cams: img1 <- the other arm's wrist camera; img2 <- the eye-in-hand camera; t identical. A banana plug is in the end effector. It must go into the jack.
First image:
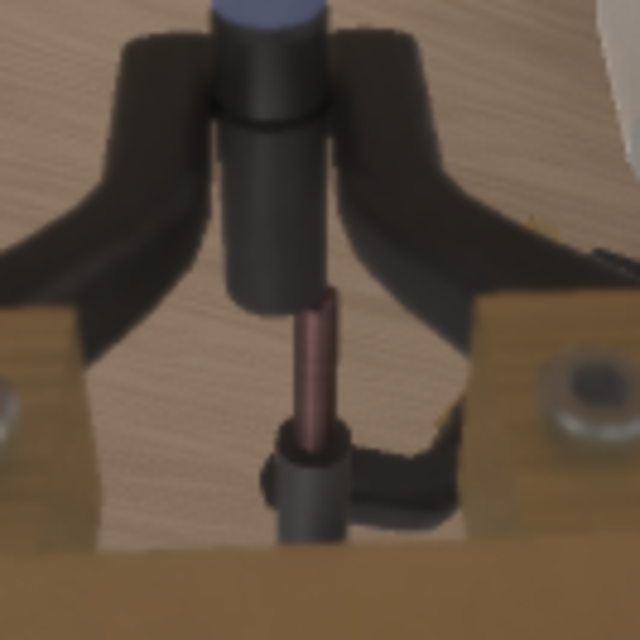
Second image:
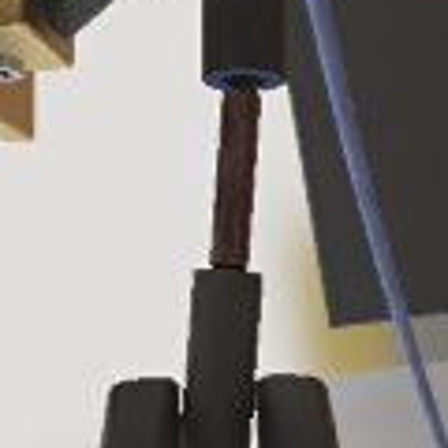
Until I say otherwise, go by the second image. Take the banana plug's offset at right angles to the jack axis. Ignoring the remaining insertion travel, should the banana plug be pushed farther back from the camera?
Yes.

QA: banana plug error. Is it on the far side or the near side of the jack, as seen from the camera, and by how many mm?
Near side, 3.5 mm

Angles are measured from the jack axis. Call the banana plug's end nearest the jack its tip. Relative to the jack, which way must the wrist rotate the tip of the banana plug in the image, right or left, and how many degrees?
Left, 4 degrees

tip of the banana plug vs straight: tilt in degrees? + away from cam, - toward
-2°

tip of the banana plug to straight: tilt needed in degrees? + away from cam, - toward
+2°

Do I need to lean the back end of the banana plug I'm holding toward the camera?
Yes.
